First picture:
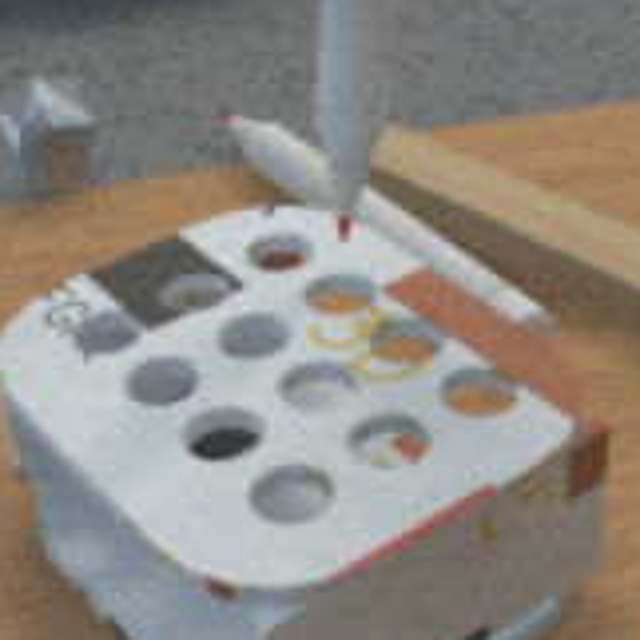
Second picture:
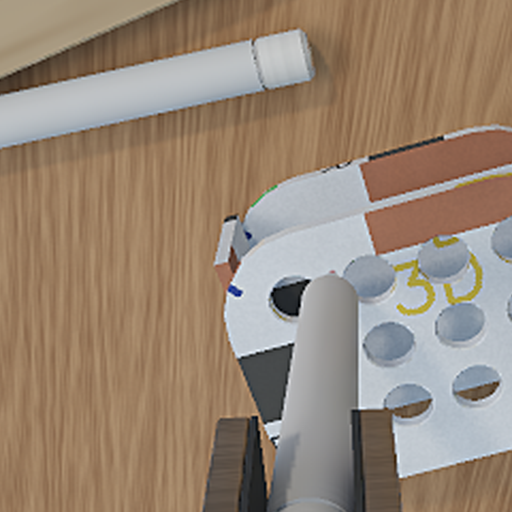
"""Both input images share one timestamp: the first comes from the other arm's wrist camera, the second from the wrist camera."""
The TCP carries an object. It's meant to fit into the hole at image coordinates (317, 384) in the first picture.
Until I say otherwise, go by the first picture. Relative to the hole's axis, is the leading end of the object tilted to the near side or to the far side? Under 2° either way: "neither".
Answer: near side
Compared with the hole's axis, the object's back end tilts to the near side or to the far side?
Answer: far side
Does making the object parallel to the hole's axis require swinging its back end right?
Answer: no
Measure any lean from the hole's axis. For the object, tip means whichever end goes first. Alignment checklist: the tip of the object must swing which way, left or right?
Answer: right
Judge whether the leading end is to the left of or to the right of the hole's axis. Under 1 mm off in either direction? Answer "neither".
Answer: right
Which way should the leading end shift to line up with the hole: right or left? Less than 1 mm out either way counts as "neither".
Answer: left
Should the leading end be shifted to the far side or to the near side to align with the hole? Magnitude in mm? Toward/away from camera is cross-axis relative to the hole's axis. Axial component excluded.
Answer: near side, 30.2 mm
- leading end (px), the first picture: (343, 240)
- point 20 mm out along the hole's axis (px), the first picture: (306, 262)
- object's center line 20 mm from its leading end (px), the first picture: (350, 120)
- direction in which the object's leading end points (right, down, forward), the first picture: [-0.07, 0.82, 0.56]
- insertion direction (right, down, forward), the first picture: [0.04, 0.78, 0.63]
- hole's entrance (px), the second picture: (462, 326)
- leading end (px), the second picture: (332, 272)
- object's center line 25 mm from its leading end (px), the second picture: (329, 314)
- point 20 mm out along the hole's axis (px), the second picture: (474, 374)
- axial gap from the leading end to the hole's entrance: 4.0 mm
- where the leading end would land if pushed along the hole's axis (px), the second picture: (332, 264)
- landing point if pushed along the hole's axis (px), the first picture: (345, 262)
